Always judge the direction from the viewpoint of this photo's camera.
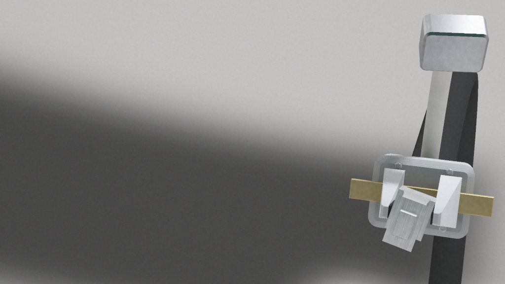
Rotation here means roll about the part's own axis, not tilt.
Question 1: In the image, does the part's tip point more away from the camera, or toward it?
Toward
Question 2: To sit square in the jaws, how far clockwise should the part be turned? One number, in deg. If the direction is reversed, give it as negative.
-13
